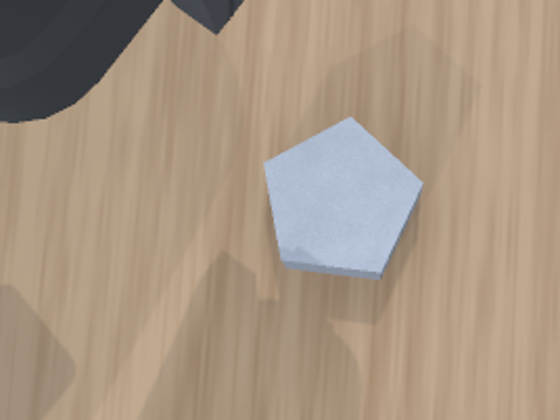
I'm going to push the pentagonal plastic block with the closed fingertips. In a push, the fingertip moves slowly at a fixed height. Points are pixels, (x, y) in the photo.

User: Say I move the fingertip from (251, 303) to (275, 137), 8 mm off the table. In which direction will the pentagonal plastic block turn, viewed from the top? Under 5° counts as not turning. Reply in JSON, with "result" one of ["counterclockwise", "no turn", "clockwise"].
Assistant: {"result": "clockwise"}
